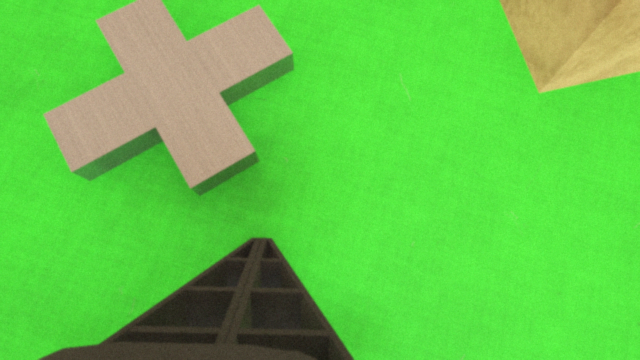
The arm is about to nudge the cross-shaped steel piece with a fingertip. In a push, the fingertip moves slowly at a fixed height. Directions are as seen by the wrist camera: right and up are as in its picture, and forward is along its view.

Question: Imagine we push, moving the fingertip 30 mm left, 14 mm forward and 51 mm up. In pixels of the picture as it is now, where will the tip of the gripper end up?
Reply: (195, 126)

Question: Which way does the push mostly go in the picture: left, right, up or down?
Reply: up

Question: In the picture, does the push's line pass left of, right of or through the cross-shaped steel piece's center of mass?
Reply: Through it

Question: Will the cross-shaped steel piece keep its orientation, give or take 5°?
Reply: Yes.

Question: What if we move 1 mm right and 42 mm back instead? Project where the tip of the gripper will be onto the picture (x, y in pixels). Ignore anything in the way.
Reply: (244, 283)
